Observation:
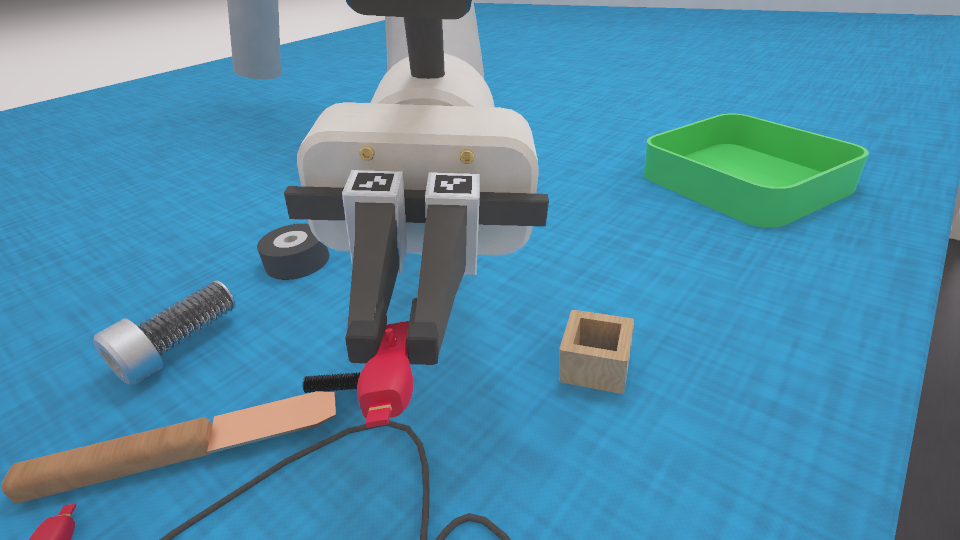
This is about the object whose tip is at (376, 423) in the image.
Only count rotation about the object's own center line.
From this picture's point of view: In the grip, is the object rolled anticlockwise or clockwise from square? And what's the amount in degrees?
anticlockwise, 11.2 degrees

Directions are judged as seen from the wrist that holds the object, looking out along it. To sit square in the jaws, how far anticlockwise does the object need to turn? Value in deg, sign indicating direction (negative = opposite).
11.2

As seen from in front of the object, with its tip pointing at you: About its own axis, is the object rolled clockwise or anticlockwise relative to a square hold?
anticlockwise
